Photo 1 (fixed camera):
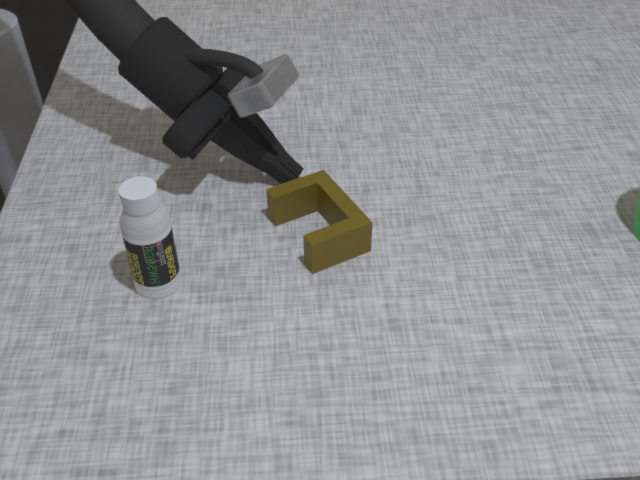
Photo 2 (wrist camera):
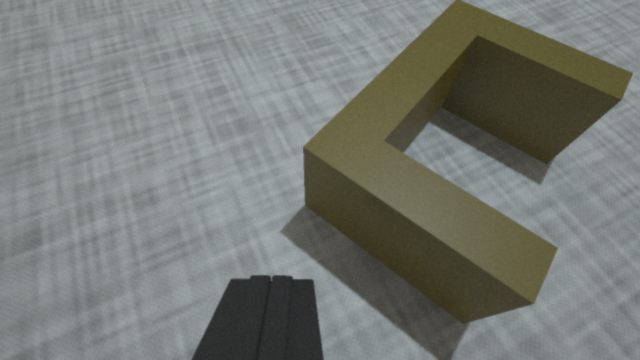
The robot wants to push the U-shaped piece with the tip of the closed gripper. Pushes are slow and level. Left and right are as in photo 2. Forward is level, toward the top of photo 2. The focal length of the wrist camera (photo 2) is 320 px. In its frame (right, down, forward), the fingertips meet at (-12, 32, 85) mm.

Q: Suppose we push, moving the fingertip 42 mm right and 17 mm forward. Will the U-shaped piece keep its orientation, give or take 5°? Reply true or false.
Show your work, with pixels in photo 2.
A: The push goes from (272, 301) to (418, 242).
In photo 2, it goes mostly right.
The center of mass is at (439, 131). Projected to the push's height, it's at (431, 147).
The push's line passes below the center of mass.
Pushing right, below the center of mass, turns it counterclockwise.
Answer: false

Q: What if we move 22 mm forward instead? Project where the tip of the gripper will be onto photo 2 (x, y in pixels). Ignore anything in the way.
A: (278, 223)
